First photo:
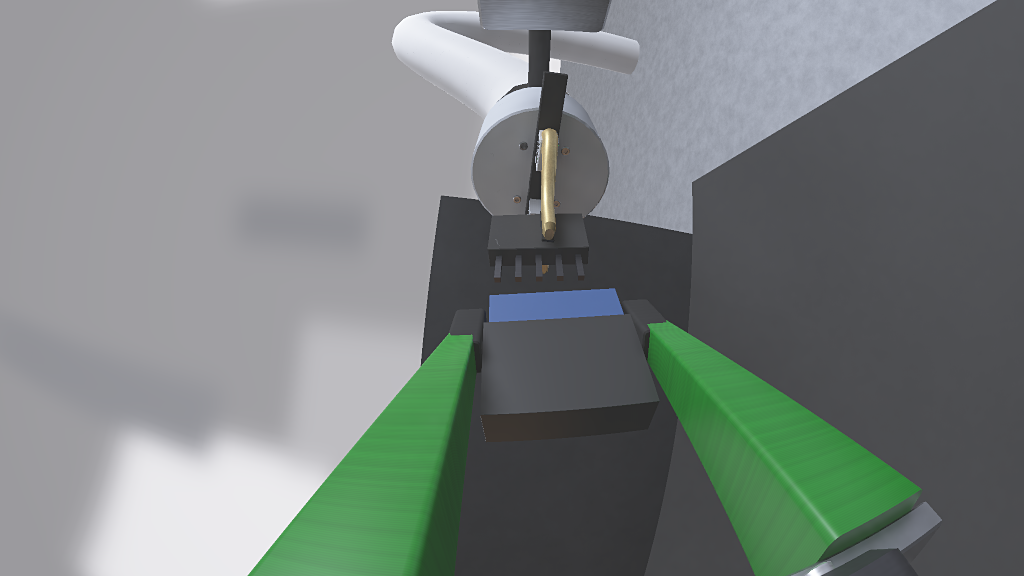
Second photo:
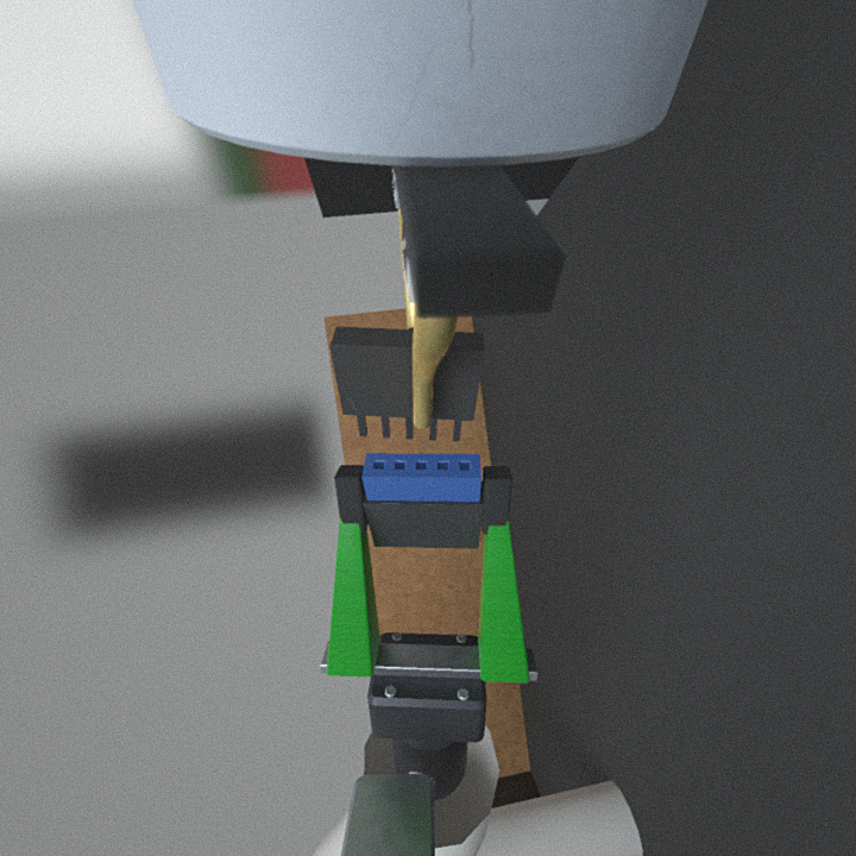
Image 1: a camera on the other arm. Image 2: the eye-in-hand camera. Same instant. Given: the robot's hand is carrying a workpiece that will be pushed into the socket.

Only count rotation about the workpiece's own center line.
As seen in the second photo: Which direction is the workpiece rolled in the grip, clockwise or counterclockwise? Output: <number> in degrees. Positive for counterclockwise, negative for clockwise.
-9
